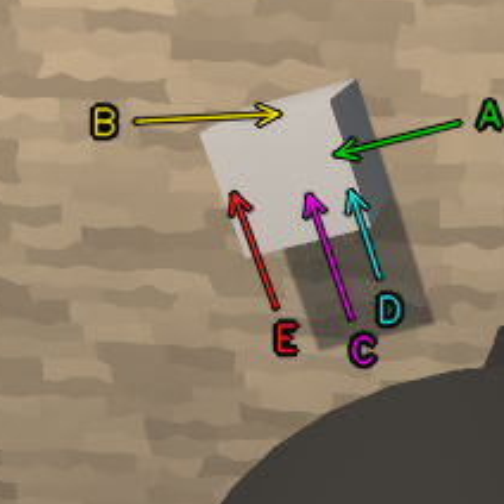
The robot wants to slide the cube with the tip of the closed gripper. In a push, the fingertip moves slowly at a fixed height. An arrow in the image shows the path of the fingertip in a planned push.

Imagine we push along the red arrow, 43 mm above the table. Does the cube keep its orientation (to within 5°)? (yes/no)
no
